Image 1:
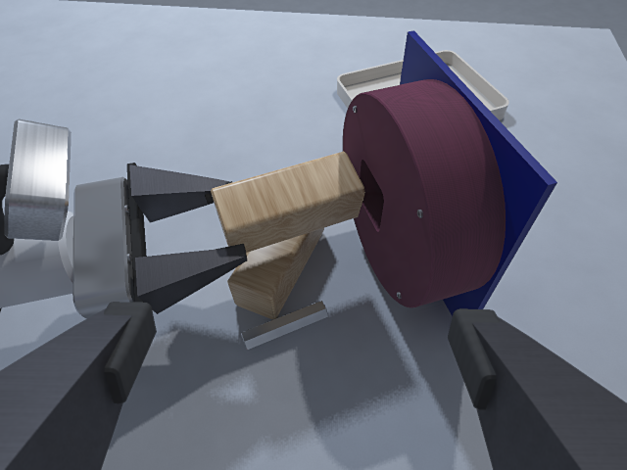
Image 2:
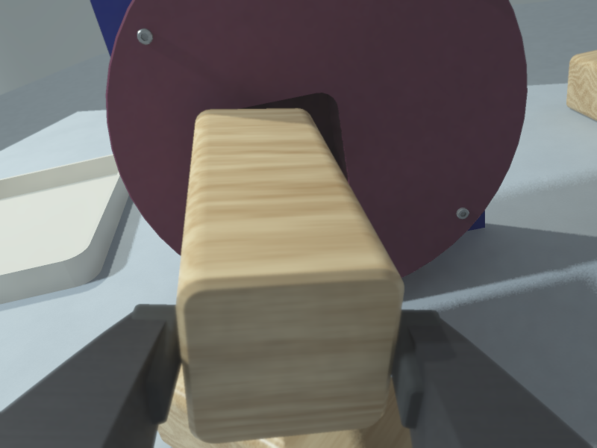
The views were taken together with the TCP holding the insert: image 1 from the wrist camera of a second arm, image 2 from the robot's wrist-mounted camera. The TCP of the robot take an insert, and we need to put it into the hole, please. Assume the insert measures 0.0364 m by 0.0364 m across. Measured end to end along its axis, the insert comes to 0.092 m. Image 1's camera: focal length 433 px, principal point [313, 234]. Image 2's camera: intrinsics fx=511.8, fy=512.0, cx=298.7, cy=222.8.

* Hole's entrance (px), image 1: [370, 196]
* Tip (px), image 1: [351, 184]
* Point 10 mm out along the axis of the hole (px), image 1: [356, 199]
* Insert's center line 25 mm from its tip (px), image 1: [318, 194]
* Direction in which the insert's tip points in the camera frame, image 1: [0.93, -0.30, 0.21]
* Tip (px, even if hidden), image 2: [255, 163]
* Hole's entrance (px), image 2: [287, 156]
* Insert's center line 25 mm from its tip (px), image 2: [261, 196]
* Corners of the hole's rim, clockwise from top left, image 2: [216, 113], [335, 89], [351, 196], [244, 217]
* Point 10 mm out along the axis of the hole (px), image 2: [289, 168]
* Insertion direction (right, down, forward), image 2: [-0.07, -0.49, 0.87]
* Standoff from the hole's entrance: 9.8 mm
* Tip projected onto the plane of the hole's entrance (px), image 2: [255, 151]
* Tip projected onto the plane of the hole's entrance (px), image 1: [365, 181]

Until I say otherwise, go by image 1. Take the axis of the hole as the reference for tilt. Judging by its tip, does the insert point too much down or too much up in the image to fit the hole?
up

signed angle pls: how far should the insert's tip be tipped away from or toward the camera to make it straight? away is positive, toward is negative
-3°

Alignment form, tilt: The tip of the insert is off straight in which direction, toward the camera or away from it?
The tip is off straight by 3° away from the camera.

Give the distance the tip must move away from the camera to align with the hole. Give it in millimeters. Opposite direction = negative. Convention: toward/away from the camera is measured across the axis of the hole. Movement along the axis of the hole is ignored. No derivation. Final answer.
-3.9

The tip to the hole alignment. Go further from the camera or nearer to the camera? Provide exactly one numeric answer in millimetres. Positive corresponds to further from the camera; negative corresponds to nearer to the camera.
-3.9

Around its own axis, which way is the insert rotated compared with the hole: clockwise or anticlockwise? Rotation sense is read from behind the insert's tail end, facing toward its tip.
Clockwise

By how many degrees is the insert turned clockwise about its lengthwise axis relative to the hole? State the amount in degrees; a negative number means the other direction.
12

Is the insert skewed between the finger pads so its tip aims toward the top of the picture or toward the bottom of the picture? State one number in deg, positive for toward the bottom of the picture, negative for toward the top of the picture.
-8

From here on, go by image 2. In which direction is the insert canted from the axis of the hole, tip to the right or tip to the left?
Left

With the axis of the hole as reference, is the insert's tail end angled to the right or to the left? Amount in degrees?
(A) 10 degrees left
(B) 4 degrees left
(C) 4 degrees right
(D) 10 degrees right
C

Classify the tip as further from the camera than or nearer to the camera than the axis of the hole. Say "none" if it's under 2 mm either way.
Nearer
